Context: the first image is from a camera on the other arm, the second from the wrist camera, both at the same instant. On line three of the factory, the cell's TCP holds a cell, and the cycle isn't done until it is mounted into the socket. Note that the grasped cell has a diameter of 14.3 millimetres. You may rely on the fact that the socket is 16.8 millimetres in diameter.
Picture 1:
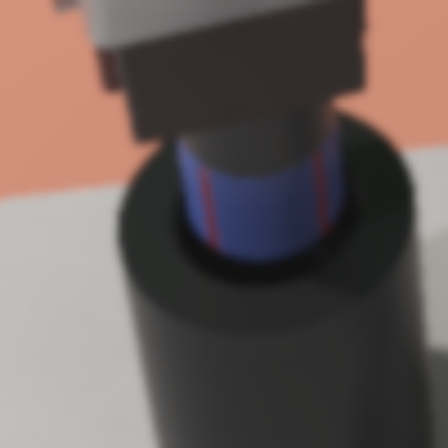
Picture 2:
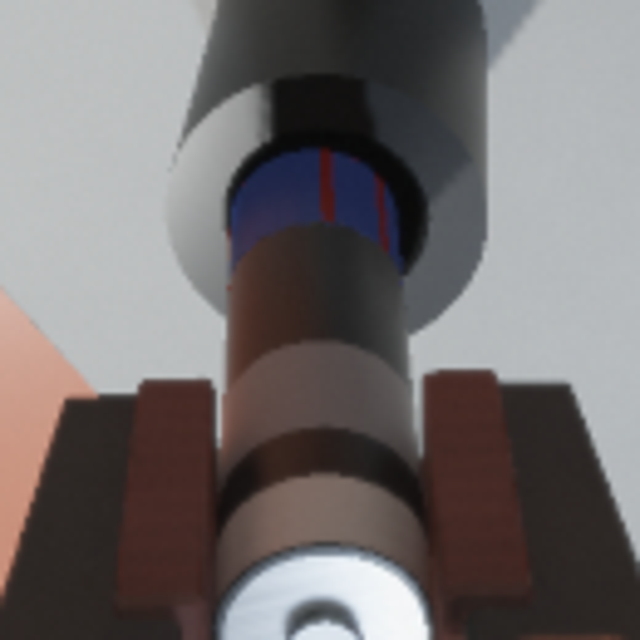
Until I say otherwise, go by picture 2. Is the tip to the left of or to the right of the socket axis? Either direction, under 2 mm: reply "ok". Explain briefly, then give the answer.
Tip at (313, 220), socket at (326, 217)
Gap along the axis ≈ 0.7 mm
Pushed straight in, it lands at (314, 215)
Its miss has a component of 12.1 px left
Scale that way ≈ 11.53 px/mm
Offset = 12.1 / 11.53 = 1.0 mm
=> ok
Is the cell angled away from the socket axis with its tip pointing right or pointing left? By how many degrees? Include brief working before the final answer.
Tip at (313, 220)
30 mm back along its center line: (319, 438)
If it were straight, that would be at (282, 438)
The difference has a component of 36.4 px right
At about 13.75 px/mm, that's 36.4 / 13.75 = 2.6 mm
Its tail end leans asin(2.6 / 30) = 5° that way, so its tip points left
=> 5° left
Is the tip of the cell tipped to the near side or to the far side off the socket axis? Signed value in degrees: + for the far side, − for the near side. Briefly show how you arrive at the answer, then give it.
Tip at (313, 220)
30 mm back along its center line: (319, 438)
If it were straight, that would be at (282, 438)
The difference has a component of 3.8 px to the near side
At about 11.25 px/mm, that's 3.8 / 11.25 = 0.3 mm
Its tail end leans asin(0.3 / 30) = 1° that way, so its tip points to the far side
=> 1
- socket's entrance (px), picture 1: (267, 210)
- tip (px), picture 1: (266, 196)
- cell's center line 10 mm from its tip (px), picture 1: (257, 127)
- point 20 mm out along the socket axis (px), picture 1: (246, 54)
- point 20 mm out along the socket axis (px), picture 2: (308, 353)
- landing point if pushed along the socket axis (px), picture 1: (266, 201)
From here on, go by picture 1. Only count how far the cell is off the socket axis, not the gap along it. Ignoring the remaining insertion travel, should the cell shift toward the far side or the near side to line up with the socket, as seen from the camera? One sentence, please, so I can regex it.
It should shift toward the near side.
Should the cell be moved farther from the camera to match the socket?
No
